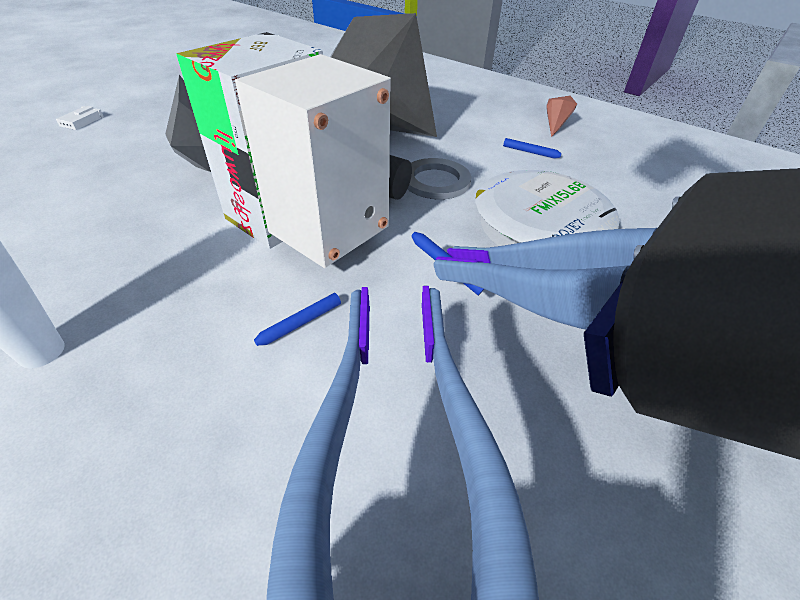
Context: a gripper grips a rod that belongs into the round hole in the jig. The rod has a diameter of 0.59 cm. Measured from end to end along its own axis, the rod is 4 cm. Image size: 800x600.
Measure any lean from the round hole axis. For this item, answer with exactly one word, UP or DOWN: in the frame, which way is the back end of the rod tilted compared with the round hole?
DOWN
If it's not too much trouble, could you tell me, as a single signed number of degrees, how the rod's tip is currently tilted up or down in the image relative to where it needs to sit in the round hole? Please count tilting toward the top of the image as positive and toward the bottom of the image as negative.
+11°
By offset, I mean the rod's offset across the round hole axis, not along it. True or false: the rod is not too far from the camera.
False
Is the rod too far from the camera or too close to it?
Too far from the camera, by 2.3 mm.
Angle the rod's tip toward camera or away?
away
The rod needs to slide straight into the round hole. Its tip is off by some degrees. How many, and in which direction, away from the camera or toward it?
13 degrees, toward the camera.
